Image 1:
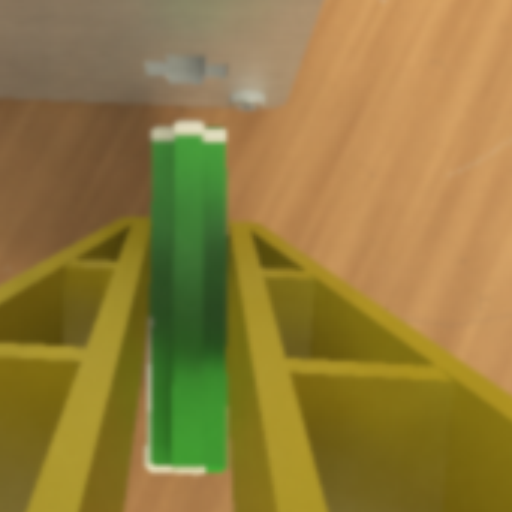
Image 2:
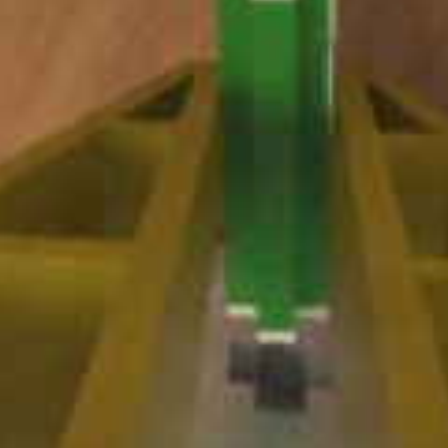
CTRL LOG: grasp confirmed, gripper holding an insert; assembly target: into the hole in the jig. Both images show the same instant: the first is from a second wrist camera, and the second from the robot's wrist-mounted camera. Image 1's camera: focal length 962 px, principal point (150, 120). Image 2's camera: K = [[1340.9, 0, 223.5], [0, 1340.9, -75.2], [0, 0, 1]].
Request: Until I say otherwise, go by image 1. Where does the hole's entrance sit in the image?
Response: (186, 69)

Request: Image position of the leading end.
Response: (189, 129)

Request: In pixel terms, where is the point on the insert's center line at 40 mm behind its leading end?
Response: (187, 468)

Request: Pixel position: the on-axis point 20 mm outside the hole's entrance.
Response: (179, 225)

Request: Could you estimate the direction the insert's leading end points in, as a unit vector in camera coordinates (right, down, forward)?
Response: [0.02, -0.96, 0.29]

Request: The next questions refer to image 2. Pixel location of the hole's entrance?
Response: (282, 365)

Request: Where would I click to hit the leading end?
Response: (277, 306)

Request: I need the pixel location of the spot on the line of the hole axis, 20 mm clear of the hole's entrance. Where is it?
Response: (289, 219)

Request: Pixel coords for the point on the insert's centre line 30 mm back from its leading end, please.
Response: (276, 59)

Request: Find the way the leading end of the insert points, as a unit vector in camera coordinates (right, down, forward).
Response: [0.03, 0.83, 0.56]

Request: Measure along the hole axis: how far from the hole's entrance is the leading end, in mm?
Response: 7.6 mm

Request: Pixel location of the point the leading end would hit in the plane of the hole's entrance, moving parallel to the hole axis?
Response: (275, 358)

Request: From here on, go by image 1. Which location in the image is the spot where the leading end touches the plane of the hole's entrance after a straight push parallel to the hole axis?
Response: (191, 72)

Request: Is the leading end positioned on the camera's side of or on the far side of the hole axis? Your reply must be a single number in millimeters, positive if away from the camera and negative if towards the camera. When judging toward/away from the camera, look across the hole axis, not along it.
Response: 0.7

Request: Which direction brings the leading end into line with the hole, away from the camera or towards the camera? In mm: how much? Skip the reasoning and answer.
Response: Towards, 0.7 mm

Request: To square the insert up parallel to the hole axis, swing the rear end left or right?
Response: Left

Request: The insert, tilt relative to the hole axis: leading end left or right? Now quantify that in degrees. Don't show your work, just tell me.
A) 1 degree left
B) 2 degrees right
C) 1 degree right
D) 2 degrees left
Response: D

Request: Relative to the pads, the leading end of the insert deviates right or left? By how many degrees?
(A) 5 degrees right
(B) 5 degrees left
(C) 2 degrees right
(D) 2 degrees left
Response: D

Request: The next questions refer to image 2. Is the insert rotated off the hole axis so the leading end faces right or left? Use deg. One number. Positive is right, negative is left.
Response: 2

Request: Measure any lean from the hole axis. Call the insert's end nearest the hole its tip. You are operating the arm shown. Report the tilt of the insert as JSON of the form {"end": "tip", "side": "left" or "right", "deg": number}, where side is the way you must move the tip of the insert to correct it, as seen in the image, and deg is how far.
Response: {"end": "tip", "side": "left", "deg": 2}
